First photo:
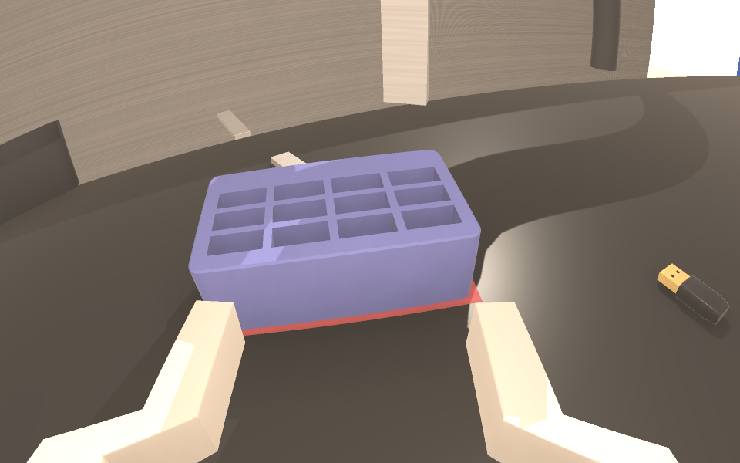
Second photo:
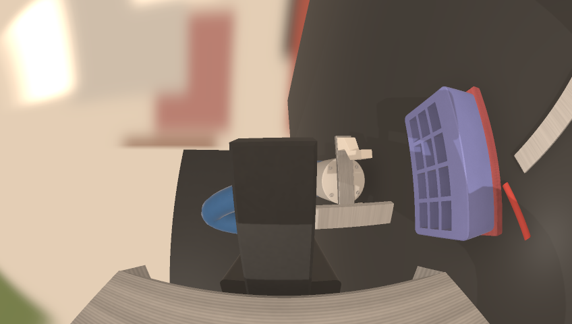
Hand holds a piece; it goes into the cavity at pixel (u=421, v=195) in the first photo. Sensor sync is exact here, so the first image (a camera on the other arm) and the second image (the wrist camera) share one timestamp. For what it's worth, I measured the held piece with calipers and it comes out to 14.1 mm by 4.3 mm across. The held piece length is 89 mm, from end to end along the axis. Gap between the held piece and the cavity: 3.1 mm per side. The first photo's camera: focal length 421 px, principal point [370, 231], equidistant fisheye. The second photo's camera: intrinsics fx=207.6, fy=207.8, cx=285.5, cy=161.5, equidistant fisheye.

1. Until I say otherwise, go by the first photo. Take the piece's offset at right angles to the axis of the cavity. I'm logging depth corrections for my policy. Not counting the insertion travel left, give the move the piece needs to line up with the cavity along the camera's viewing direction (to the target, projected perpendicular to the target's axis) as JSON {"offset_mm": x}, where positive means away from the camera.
{"offset_mm": 1.8}

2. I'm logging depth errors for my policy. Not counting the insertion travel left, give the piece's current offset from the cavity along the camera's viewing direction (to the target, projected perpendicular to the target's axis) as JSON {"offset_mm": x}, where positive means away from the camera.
{"offset_mm": -1.8}

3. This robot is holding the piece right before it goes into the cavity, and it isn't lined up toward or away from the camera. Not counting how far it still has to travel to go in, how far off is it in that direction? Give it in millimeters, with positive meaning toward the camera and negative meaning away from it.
+1.8 mm

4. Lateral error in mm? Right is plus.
-6.3 mm

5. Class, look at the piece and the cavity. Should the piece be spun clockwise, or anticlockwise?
anticlockwise

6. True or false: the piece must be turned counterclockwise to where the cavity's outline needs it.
True
